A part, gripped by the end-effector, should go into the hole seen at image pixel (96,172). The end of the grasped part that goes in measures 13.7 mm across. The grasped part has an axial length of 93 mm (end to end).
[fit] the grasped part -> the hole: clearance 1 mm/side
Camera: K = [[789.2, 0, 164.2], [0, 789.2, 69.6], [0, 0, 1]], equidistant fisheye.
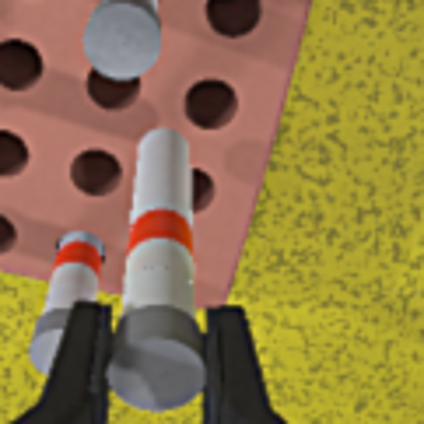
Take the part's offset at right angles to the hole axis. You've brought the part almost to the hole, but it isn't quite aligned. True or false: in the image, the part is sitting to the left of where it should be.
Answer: False
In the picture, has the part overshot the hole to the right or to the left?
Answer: It has overshot to the right.
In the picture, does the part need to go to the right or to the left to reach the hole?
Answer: It needs to go to the left.
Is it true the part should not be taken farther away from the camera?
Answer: No
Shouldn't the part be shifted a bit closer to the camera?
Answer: No
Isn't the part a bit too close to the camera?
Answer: Yes
